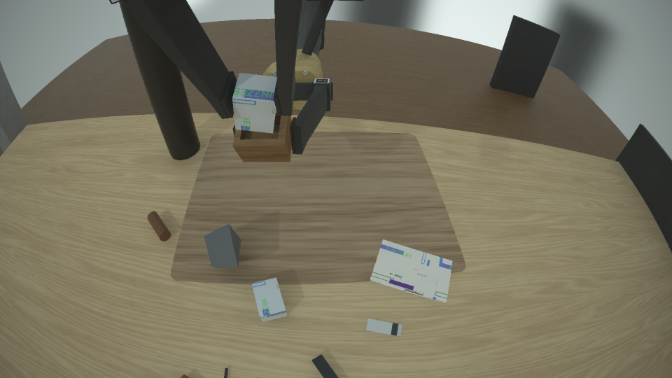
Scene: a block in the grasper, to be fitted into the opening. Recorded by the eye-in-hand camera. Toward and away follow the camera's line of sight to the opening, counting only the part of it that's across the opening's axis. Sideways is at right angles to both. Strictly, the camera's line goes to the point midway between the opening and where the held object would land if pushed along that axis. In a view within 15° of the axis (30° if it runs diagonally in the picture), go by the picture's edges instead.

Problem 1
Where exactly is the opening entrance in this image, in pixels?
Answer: (260, 126)

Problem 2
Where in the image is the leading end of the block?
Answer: (256, 119)

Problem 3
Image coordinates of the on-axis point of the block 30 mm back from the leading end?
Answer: (256, 92)

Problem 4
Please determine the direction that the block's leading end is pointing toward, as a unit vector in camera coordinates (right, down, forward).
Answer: [-0.25, 0.32, 0.91]

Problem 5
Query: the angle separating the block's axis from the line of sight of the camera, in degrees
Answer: 32°

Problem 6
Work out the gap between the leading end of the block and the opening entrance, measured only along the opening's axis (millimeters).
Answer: 5.3 mm

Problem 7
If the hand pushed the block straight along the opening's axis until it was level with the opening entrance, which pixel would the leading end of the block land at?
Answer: (258, 124)

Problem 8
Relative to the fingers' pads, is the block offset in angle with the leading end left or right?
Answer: left

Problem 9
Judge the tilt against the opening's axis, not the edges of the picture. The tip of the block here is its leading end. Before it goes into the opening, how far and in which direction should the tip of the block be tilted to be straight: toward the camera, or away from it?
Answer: 7° toward the camera

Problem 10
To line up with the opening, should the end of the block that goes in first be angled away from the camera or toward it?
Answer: toward

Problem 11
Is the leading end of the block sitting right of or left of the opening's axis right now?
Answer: left

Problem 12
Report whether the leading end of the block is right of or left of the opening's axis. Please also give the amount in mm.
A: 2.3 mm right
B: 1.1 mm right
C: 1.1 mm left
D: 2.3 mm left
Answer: C

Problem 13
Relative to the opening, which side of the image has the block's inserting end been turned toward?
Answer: Left

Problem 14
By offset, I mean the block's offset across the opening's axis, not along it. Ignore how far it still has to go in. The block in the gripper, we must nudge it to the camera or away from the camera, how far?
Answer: To the camera, 2.3 mm.

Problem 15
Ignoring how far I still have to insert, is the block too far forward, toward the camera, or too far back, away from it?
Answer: It's too far back.

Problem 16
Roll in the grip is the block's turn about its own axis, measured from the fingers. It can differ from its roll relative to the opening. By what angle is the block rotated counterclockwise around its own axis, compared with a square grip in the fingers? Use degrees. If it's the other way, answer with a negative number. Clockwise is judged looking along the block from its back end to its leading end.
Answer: 0
